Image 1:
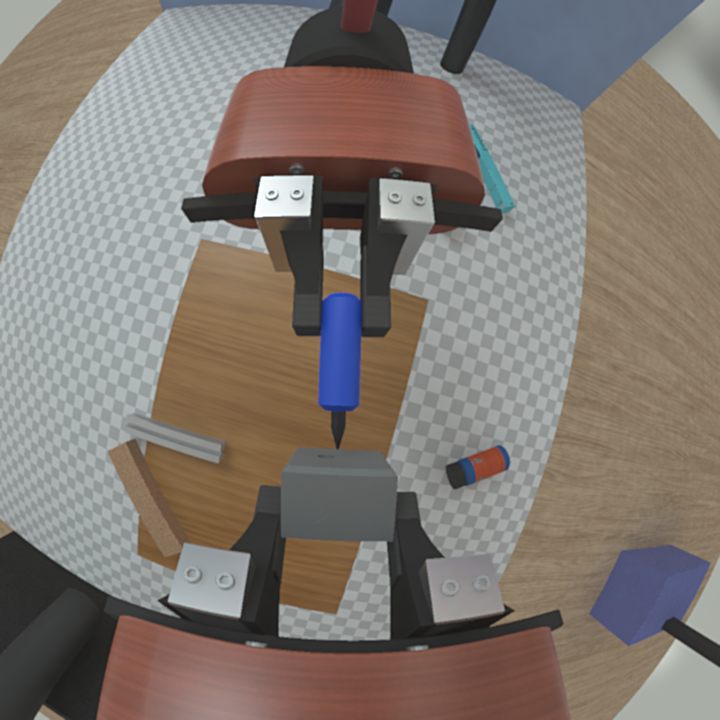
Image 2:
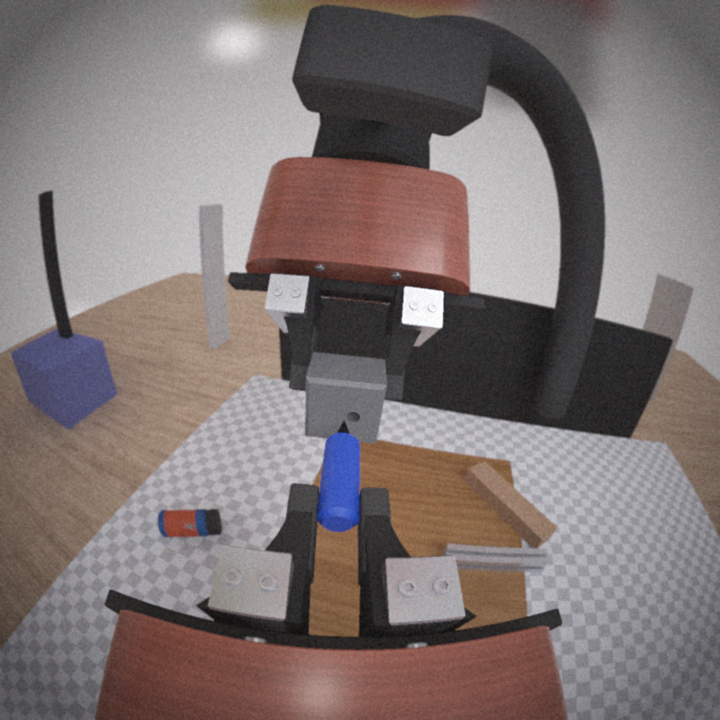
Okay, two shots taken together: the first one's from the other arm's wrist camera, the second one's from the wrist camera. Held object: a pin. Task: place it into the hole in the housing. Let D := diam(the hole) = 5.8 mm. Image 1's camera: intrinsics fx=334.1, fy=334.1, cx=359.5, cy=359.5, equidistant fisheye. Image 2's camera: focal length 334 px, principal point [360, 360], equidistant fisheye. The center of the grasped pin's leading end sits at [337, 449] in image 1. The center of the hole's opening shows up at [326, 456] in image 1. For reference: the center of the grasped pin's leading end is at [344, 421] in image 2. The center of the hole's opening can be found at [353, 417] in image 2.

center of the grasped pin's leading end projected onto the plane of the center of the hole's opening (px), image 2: [344, 417]
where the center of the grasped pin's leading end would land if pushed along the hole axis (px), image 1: [337, 456]
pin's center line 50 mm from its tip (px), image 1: [342, 299]
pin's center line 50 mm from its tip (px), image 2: [337, 521]
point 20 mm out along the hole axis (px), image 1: [328, 396]
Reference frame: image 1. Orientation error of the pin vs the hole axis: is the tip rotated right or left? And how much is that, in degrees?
right, 1 degree
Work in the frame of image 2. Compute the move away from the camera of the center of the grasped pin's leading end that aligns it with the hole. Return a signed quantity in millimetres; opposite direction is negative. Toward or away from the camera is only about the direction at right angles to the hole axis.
-0.6
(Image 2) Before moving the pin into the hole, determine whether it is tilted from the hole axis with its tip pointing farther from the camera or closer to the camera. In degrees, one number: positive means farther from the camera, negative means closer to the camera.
0
